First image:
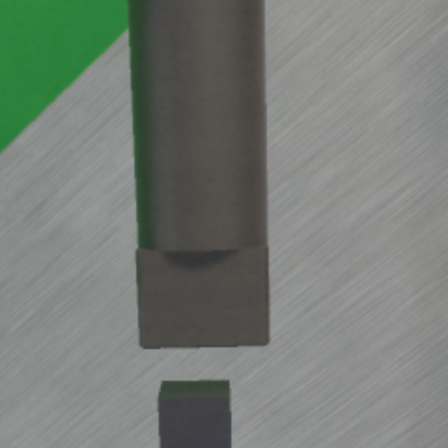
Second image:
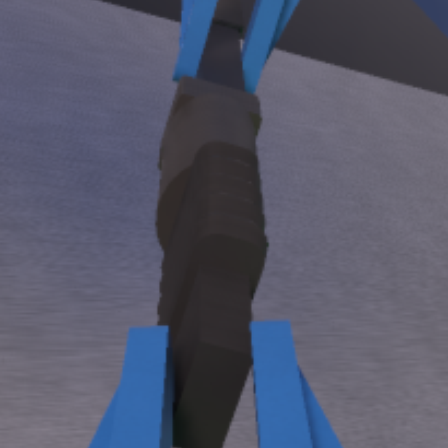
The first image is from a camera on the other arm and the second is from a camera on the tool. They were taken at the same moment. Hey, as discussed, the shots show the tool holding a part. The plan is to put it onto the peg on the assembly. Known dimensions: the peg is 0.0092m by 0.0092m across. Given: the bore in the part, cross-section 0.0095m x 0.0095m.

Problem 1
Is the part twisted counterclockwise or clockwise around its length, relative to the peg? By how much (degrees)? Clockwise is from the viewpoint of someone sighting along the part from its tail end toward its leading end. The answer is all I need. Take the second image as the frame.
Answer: 0°
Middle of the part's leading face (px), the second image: (209,122)
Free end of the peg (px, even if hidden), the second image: (217,110)
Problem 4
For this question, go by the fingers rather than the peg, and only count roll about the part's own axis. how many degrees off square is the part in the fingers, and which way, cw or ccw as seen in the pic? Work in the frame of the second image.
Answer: 20° cw
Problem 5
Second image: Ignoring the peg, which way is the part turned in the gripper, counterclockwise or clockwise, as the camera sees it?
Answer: It's turned clockwise in the gripper.
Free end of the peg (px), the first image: (194,388)
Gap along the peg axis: 7 mm
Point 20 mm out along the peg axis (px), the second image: (218,144)
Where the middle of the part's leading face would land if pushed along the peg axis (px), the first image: (207,387)
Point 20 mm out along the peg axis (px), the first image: (189,235)
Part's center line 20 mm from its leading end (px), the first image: (201,179)
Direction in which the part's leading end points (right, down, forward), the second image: [0.05, -0.33, 0.94]
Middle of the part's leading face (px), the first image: (205,335)
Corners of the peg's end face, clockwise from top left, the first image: (161,381), (229,379), (230,396), (157,398)
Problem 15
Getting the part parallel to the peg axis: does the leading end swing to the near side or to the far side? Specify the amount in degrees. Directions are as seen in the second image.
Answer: 0°
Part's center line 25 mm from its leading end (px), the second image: (209,169)
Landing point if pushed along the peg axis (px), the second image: (209,110)
